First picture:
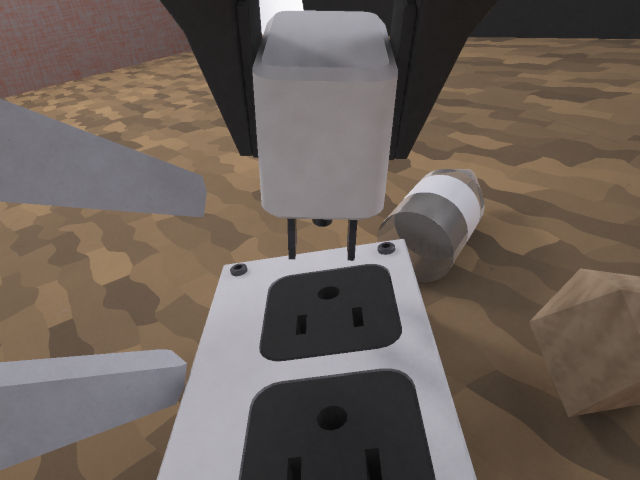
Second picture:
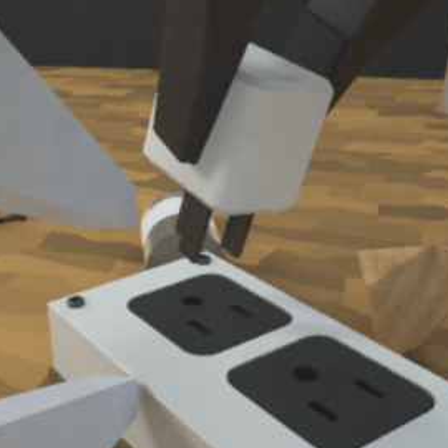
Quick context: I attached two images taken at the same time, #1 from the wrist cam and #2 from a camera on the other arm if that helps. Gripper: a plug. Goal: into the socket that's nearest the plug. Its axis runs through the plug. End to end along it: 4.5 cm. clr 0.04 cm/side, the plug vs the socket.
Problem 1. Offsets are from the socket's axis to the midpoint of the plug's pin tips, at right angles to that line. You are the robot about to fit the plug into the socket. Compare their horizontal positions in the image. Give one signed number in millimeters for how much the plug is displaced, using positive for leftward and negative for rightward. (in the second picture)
+2.7 mm
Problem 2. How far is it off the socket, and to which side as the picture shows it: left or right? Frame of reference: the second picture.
2.7 mm to the left
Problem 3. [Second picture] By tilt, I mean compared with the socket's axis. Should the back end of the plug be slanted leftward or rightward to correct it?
It should be slanted leftward.
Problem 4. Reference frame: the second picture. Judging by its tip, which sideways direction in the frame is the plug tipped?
Left
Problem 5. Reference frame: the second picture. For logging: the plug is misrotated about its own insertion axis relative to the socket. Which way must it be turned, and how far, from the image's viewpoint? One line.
counterclockwise 2 degrees
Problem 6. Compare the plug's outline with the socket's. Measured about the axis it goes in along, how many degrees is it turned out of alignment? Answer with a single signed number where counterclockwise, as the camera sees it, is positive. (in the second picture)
-2 degrees
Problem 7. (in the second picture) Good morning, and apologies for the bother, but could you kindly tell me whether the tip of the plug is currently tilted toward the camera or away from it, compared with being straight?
Away
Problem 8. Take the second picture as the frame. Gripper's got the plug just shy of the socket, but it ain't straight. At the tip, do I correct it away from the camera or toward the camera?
Toward
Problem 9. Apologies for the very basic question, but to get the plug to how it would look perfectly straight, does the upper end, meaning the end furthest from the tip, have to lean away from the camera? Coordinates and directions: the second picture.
Yes
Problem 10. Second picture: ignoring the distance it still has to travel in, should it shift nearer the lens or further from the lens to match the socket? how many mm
nearer the lens, 5.0 mm
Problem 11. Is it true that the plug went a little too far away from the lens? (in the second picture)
Yes
